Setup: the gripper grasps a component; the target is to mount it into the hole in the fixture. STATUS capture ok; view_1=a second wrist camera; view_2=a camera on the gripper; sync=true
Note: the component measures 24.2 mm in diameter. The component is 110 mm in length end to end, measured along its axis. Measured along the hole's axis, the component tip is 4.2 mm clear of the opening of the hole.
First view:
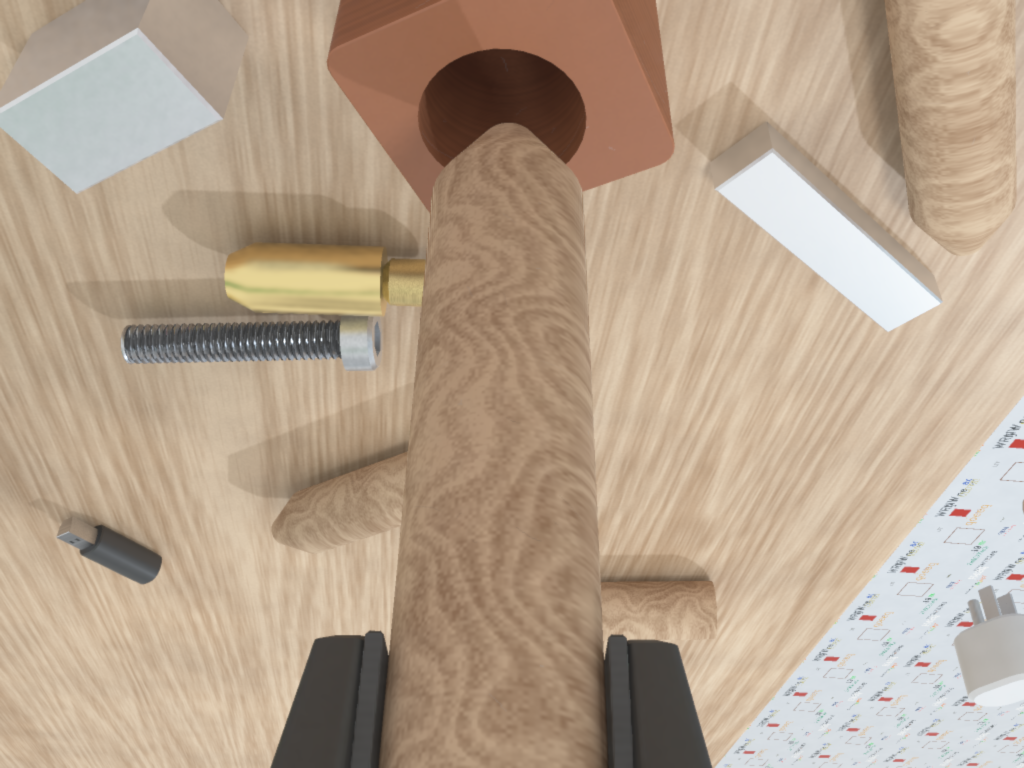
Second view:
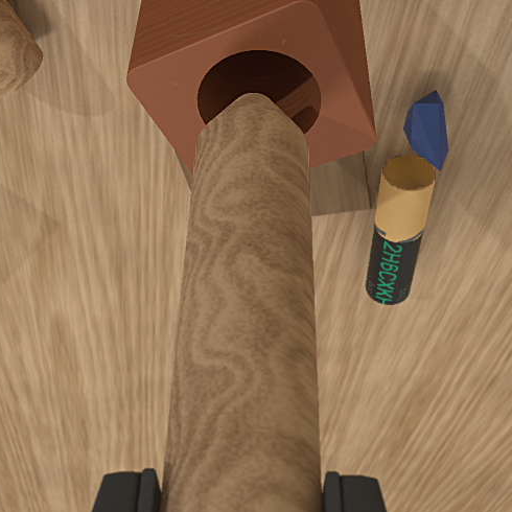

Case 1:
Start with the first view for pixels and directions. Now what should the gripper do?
It's lined up and straight, so slide it straight in.
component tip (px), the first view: (508, 145)
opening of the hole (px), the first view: (502, 122)
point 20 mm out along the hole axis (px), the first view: (499, 202)
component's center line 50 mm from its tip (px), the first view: (503, 379)
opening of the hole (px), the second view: (259, 103)
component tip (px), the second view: (253, 109)
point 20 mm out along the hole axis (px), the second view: (258, 163)
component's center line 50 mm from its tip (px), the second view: (248, 284)
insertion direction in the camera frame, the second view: [0.02, -0.79, 0.62]
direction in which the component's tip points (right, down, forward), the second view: [0.02, -0.78, 0.62]
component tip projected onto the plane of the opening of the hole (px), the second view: (253, 97)
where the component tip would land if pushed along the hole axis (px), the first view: (509, 129)
